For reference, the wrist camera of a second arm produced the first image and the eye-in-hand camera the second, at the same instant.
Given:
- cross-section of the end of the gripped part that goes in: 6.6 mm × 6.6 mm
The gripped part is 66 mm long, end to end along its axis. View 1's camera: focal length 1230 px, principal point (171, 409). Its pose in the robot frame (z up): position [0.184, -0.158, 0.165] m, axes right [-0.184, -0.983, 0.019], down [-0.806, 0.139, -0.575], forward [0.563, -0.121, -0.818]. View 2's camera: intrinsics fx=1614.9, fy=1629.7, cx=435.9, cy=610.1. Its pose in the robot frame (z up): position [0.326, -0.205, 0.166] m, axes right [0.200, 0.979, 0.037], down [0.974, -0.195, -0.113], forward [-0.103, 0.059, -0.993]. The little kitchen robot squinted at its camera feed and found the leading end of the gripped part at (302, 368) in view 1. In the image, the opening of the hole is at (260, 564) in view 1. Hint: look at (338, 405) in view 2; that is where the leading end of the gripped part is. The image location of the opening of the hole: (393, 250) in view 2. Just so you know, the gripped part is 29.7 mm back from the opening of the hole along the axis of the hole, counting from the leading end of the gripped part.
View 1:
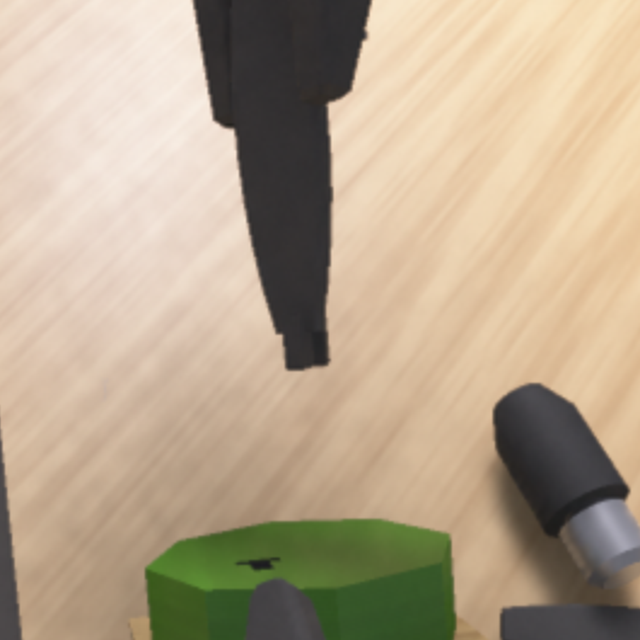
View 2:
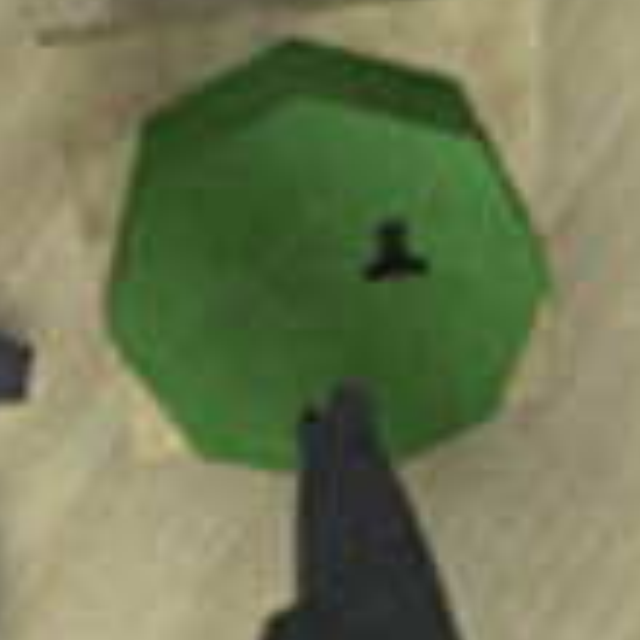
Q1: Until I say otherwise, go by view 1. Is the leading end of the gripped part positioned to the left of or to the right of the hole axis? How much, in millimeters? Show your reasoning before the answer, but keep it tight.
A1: Tip at (302, 368), hole at (260, 564)
Gap along the axis ≈ 29.7 mm
Pushed straight in, it lands at (317, 561)
Its miss has a component of 57.4 px to the right
Scale that way ≈ 6.5 px/mm
Offset = 57.4 / 6.5 = 8.8 mm
So: right, 8.8 mm

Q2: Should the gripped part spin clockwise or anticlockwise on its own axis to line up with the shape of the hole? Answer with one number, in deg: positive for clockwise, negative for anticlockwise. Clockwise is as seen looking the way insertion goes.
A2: -34

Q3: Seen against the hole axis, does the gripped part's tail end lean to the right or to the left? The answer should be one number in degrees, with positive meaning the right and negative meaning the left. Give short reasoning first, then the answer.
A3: Tip at (302, 368)
50 mm back along its center line: (272, 30)
If it were straight, that would be at (275, 29)
The difference has a component of 3.4 px to the left
At about 6.83 px/mm, that's 3.4 / 6.83 = 0.5 mm
Its tail end leans asin(0.5 / 50) = 1° that way, so its tip points to the right
So: -1
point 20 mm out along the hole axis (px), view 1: (249, 436)
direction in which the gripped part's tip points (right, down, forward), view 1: [0.10, 0.99, 0.11]
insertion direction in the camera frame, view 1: [0.09, 0.99, 0.11]
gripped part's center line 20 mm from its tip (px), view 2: (363, 541)
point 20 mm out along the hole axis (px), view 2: (417, 352)
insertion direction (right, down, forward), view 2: [-0.14, -0.67, 0.73]
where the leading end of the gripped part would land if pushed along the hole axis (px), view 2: (312, 244)
